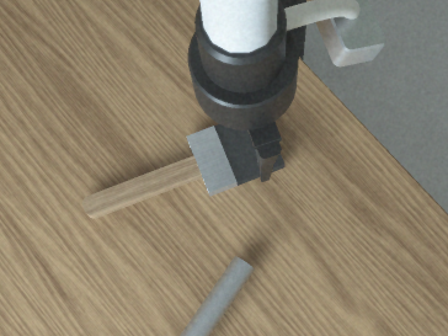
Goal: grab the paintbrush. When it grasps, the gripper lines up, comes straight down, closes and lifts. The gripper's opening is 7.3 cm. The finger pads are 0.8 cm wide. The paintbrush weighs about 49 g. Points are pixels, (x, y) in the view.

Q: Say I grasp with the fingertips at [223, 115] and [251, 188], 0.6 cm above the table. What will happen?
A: It's held firmly, and lifts cleanly.
